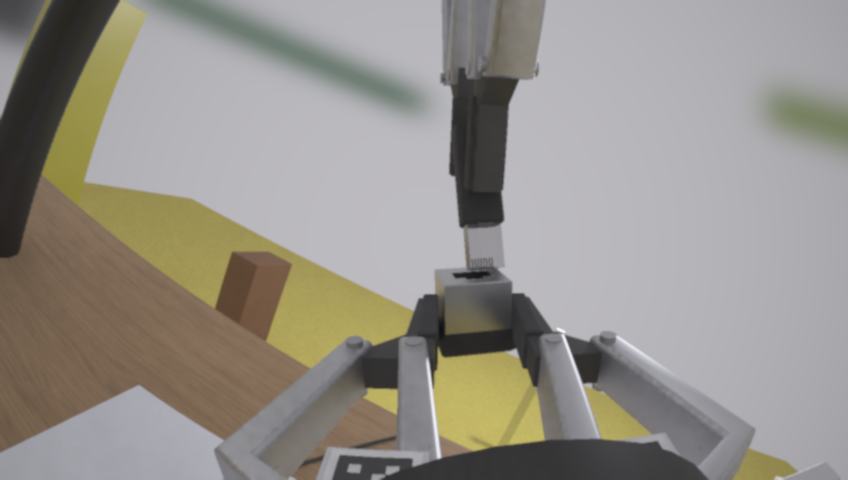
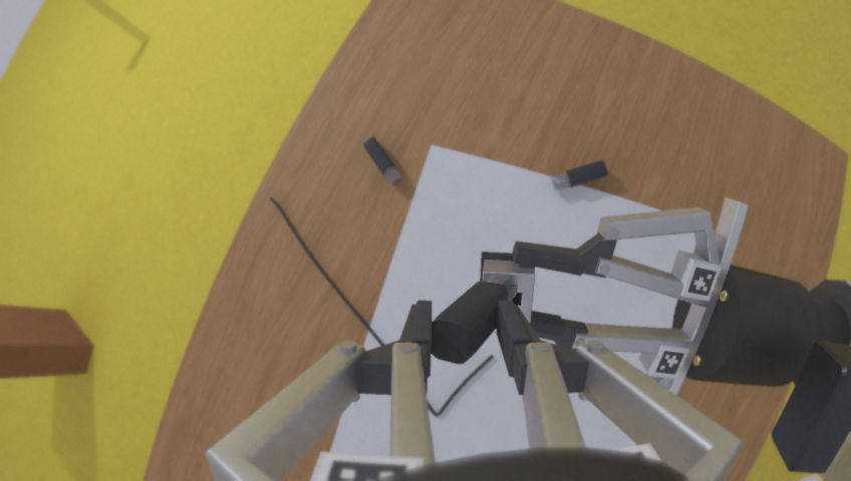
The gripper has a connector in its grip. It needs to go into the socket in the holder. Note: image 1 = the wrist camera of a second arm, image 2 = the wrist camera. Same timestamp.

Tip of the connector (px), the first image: (485, 268)
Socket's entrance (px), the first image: (471, 274)
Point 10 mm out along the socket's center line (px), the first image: (471, 244)
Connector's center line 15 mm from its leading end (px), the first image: (481, 224)
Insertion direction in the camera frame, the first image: [0.03, 0.98, 0.18]
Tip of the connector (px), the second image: (503, 286)
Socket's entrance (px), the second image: (507, 298)
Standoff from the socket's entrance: 1.1 mm
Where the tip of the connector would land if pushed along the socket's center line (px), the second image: (503, 285)
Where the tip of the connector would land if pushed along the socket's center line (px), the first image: (485, 272)

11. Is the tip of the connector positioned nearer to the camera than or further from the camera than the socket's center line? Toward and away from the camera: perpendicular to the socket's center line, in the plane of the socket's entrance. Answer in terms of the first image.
Further

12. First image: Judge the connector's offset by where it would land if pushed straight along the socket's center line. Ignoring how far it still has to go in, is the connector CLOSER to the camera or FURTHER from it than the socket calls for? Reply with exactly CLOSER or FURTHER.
FURTHER

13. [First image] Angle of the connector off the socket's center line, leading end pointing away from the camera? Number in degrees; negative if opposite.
-18.3

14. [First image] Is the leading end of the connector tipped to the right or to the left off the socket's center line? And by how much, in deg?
4.6° right

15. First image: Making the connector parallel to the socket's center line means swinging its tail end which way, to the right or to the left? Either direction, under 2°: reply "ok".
Right

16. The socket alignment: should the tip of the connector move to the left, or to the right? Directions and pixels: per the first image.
Left

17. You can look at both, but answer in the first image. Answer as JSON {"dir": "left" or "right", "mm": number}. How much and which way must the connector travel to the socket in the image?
{"dir": "left", "mm": 4.7}

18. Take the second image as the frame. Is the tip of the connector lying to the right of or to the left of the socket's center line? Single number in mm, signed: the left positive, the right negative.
+1.5
